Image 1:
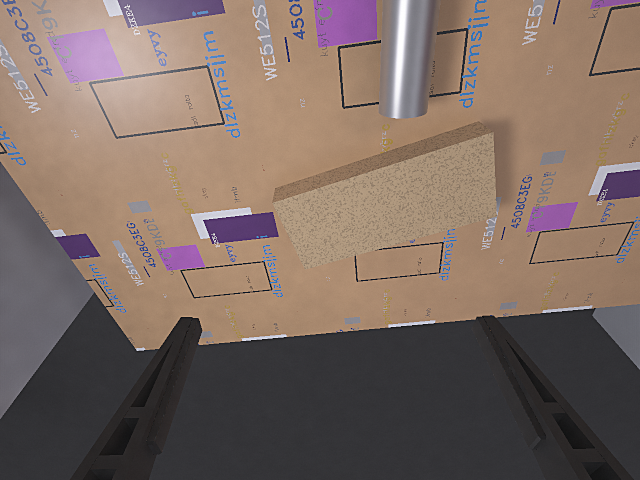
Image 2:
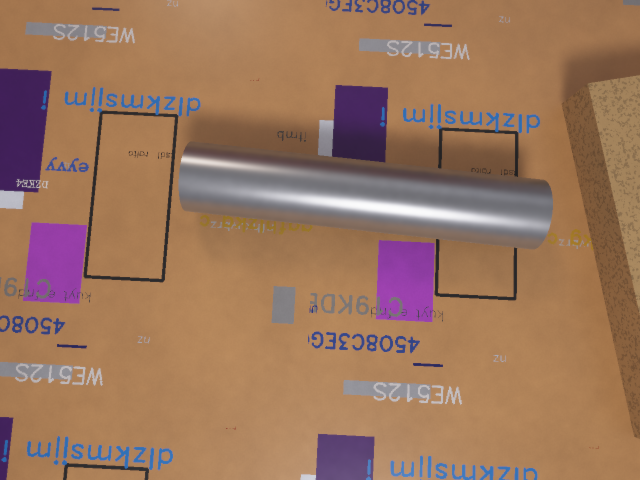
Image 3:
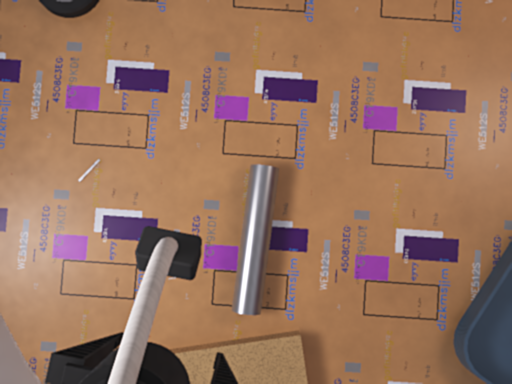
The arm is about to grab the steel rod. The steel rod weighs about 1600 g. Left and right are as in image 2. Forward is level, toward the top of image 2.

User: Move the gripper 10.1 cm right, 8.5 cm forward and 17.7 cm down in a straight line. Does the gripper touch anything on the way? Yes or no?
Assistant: No
